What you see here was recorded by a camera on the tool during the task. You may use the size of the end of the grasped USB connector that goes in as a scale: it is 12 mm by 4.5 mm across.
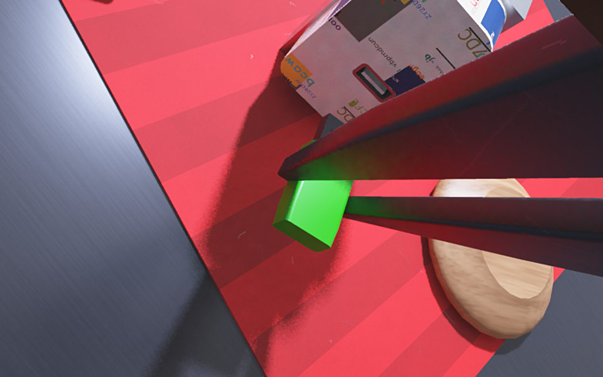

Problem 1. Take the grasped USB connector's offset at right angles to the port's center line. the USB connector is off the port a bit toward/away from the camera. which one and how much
away, 5 mm

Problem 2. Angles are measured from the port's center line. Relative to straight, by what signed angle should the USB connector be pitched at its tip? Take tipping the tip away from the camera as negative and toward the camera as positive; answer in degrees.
-3°

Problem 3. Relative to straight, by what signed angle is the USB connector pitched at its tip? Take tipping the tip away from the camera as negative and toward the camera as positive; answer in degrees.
+3°

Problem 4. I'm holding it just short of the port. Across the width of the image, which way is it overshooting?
To the left.

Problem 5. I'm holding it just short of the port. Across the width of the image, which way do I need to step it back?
To the right.

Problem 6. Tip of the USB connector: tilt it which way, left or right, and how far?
10° to the right

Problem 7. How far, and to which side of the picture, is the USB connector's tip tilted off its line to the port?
10° to the left

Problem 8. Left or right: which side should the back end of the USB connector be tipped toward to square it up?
Left
